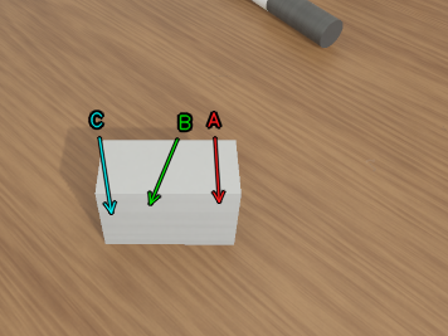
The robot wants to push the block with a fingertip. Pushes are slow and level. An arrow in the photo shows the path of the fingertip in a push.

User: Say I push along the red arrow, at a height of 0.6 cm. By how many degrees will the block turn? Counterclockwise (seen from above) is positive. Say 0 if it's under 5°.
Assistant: -27

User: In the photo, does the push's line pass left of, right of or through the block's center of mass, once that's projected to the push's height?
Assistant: Right of it

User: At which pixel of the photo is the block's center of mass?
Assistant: (169, 193)

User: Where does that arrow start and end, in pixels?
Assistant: From (215, 137) to (219, 202)
